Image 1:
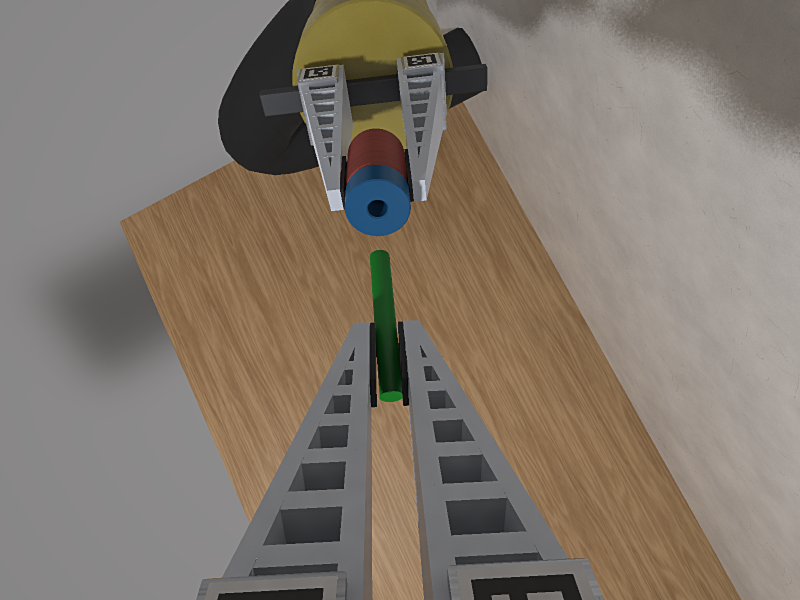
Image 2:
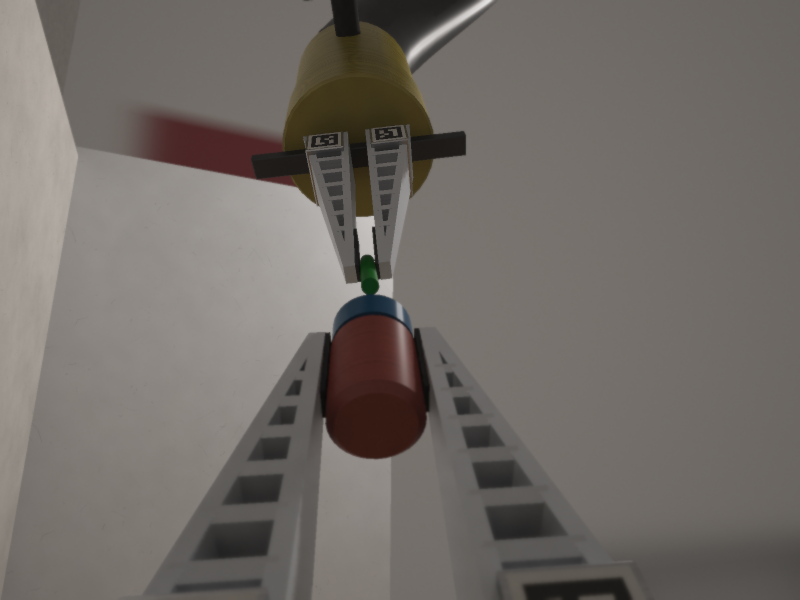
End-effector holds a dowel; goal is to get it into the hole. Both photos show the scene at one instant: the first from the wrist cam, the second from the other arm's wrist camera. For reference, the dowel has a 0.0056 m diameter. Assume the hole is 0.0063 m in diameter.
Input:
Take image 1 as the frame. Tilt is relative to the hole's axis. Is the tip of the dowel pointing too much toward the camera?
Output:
Yes
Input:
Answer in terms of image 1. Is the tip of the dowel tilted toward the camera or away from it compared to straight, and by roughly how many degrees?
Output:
Toward the camera, 13°
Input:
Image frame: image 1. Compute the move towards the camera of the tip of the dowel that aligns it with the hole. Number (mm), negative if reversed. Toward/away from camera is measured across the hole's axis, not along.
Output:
-0.1
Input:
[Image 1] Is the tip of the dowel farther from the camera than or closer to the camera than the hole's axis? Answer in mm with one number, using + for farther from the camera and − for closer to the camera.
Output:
-0.1
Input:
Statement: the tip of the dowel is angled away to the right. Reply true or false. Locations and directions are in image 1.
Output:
false
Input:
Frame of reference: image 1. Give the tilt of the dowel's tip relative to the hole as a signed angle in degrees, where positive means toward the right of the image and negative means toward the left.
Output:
-2°
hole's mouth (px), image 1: [377, 209]
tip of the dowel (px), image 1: [379, 256]
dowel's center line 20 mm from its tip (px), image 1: [384, 314]
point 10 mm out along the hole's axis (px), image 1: [378, 226]
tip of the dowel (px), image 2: [370, 286]
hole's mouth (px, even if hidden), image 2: [372, 328]
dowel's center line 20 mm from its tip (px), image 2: [368, 273]
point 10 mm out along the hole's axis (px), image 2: [371, 310]
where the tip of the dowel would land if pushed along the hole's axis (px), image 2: [372, 328]
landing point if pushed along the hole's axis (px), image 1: [378, 209]
